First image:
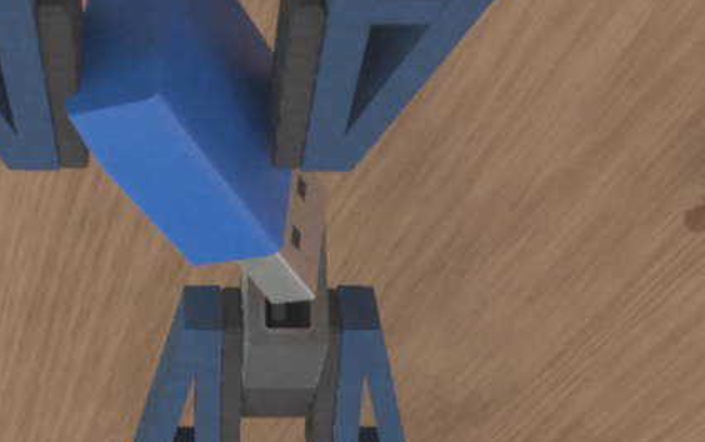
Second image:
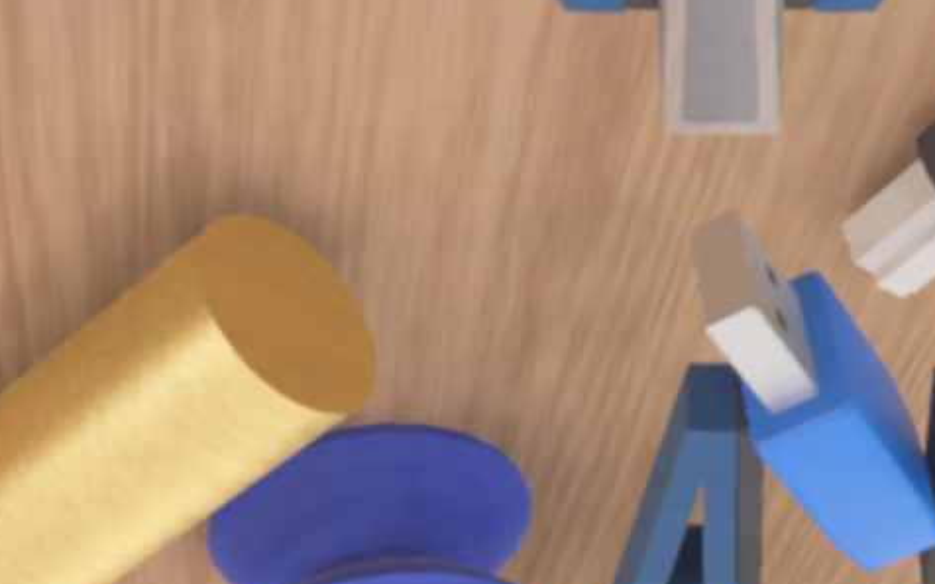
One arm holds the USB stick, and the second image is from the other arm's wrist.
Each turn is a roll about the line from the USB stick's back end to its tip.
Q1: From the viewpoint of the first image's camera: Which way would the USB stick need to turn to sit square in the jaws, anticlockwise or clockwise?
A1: anticlockwise
